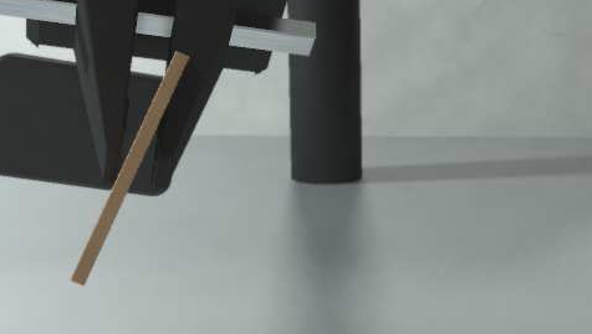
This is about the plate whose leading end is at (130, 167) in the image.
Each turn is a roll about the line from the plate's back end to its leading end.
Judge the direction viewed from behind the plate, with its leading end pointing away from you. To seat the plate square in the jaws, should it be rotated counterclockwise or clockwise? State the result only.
clockwise

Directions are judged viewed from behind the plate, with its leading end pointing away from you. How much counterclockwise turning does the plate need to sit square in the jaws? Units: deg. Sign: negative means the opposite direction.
-17
